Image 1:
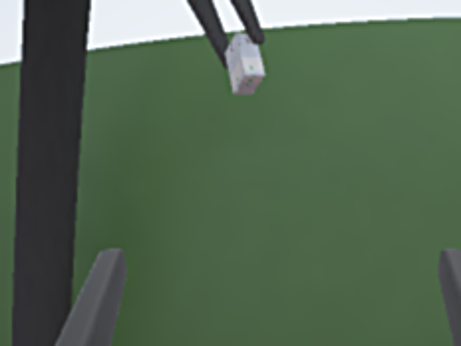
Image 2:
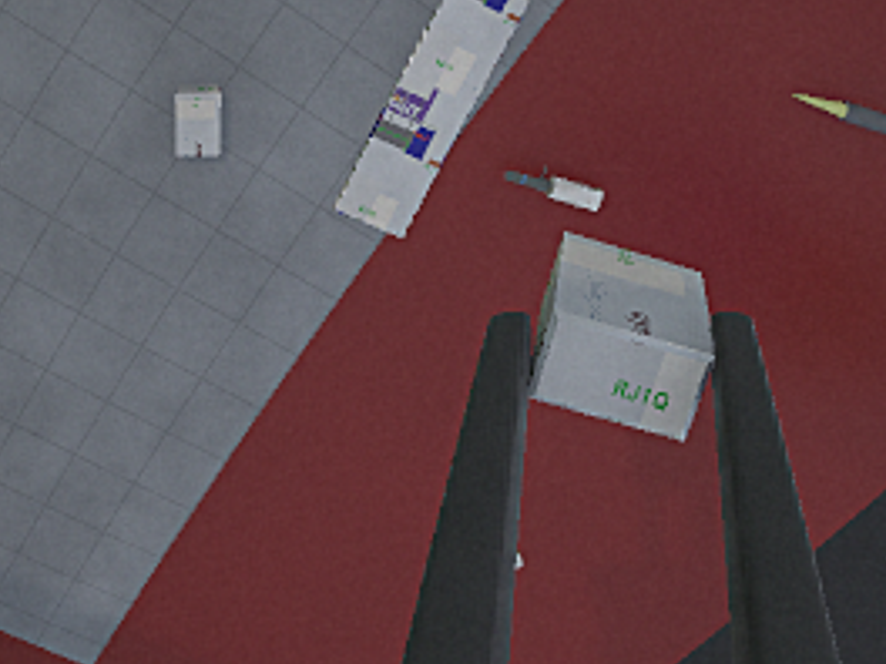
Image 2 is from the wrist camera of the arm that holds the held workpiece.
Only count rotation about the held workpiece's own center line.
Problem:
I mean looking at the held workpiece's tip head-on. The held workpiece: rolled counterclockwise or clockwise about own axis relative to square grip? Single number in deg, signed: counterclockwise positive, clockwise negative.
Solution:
17.6

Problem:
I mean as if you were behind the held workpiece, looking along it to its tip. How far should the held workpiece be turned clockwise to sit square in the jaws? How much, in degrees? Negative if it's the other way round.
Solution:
-17.6

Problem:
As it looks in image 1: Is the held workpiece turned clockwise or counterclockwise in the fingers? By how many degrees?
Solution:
17.6 deg counterclockwise

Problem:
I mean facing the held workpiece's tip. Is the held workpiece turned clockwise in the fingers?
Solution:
No
